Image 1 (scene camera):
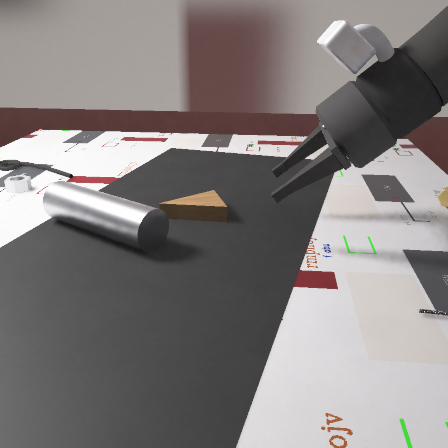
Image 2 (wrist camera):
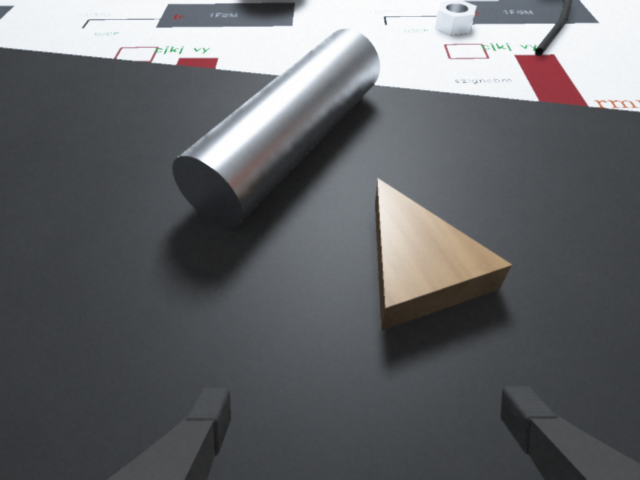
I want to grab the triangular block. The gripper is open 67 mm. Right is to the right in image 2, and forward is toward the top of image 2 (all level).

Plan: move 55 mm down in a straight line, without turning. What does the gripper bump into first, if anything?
The table
